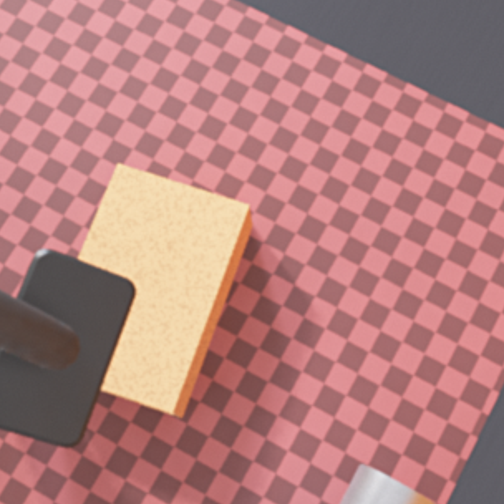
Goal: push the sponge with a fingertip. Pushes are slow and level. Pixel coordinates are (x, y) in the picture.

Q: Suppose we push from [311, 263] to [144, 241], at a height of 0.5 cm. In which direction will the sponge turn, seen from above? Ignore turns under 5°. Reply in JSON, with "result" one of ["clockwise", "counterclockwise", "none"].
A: {"result": "counterclockwise"}
